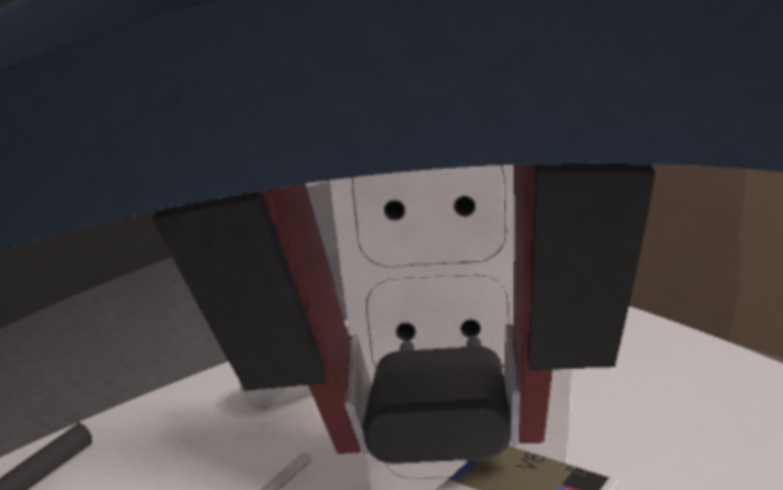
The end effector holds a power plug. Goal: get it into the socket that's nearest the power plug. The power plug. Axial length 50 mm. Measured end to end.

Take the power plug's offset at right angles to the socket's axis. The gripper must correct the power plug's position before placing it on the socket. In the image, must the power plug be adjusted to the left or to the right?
To the left
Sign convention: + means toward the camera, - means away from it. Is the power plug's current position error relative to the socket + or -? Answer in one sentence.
The error is -.
